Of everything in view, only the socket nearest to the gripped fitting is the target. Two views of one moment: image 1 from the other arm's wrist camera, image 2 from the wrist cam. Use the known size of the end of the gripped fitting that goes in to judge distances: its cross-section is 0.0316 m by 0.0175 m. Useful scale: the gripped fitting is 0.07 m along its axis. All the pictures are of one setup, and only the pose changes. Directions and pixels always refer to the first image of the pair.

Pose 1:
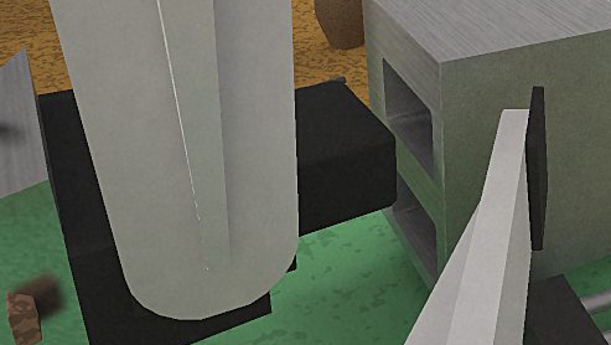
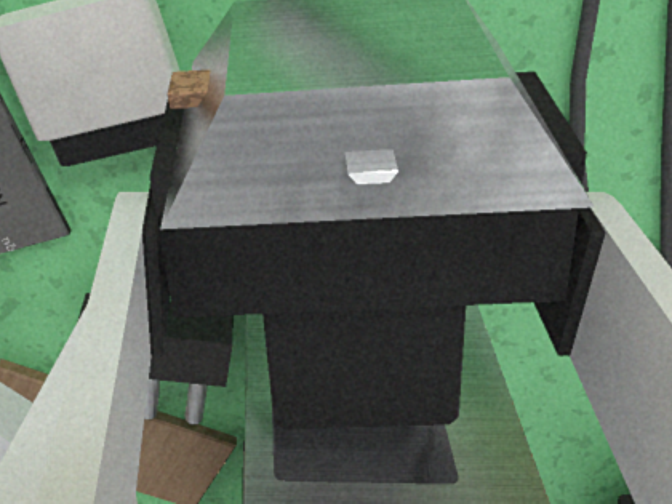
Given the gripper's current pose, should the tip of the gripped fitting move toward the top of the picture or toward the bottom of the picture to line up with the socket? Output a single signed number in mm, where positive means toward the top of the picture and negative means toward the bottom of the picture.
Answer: 3

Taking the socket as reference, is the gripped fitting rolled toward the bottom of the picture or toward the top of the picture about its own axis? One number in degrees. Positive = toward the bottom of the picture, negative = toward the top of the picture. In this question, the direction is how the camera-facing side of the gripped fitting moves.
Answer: 1.1
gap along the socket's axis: 9 mm

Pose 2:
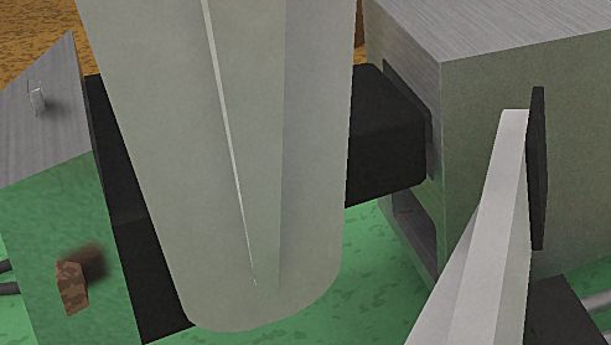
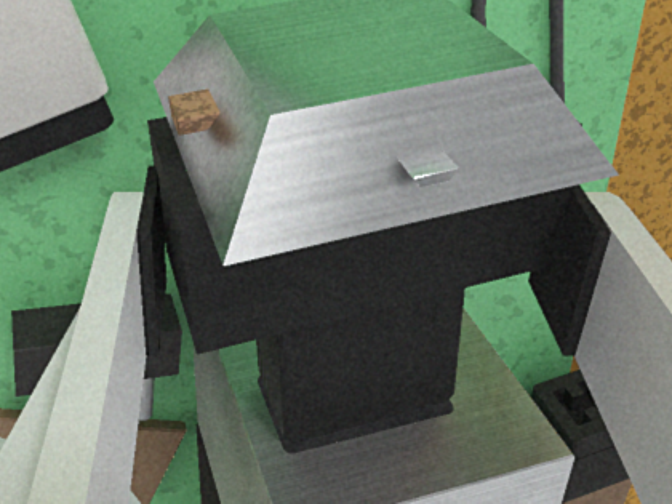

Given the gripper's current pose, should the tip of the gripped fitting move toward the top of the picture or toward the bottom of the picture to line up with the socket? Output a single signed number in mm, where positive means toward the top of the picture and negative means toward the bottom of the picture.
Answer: 0

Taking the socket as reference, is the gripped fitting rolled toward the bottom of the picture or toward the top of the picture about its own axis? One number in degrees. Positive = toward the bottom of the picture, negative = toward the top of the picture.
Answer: 0.7
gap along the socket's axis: 2 mm

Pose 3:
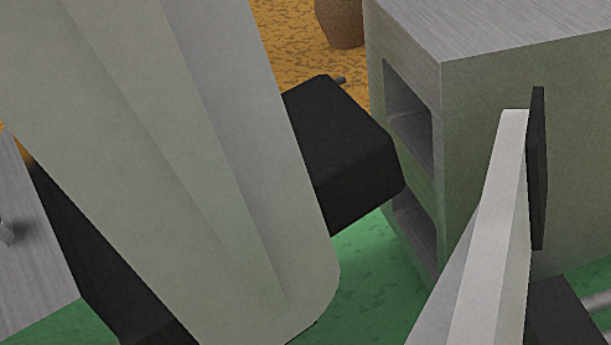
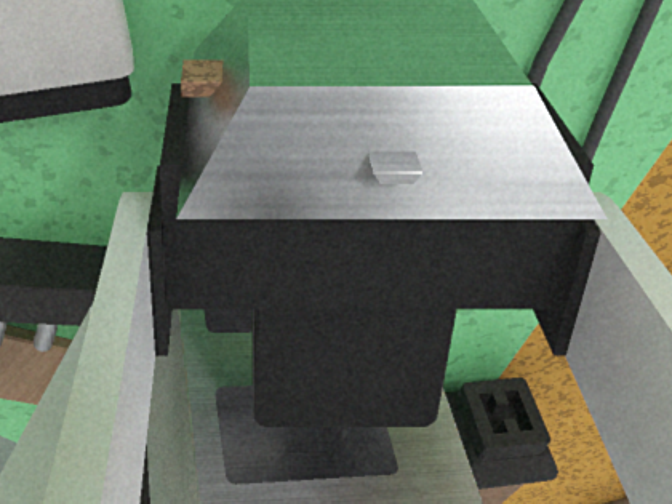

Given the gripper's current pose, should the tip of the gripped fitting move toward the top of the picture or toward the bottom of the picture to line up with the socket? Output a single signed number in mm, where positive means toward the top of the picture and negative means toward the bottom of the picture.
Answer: 0

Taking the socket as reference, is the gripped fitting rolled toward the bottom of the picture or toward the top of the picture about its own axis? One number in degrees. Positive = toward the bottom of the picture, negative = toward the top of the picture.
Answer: 9.5
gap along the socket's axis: 8 mm
